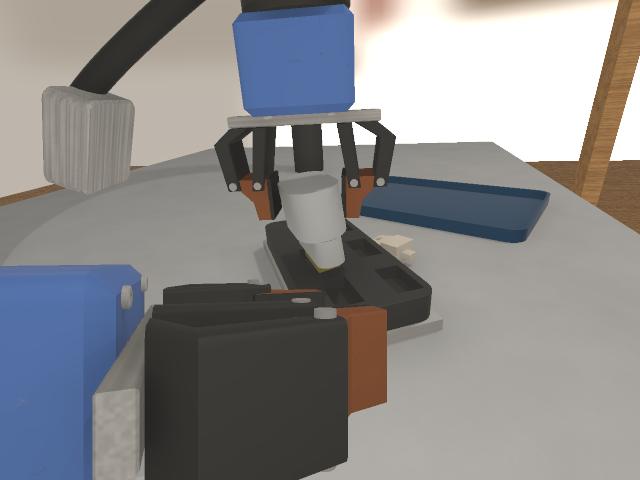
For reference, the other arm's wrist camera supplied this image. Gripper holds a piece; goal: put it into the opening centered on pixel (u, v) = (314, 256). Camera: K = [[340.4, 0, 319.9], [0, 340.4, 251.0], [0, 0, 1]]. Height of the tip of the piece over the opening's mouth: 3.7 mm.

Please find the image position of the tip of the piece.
[322, 261]
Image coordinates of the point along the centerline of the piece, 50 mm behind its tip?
[307, 191]
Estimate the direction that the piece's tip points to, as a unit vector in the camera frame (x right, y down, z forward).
[0.19, 0.88, 0.43]
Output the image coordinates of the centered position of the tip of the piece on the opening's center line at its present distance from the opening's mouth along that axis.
[314, 251]
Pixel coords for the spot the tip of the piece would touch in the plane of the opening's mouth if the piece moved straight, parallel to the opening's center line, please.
[322, 265]
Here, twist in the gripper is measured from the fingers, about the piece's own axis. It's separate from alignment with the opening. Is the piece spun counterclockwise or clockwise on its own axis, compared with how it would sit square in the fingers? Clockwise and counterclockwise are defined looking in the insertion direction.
counterclockwise
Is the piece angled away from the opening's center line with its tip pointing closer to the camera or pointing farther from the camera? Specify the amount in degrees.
farther, 1°
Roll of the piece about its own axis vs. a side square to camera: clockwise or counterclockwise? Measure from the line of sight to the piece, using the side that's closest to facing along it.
counterclockwise
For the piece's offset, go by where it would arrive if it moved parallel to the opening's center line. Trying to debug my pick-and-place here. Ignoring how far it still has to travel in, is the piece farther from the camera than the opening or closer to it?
Closer
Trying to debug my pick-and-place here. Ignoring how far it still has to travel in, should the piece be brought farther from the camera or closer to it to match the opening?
Farther
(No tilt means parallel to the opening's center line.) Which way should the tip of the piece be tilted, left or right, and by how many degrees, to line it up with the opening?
Left, 8 degrees
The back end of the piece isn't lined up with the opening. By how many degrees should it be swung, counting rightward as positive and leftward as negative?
+8°
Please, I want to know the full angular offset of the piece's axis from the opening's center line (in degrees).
8°
